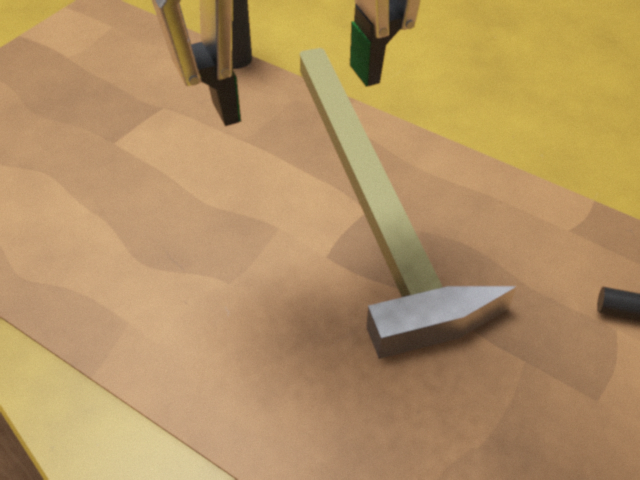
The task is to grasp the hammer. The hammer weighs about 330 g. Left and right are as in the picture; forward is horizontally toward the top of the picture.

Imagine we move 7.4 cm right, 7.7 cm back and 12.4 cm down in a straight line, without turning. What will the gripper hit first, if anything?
The hammer
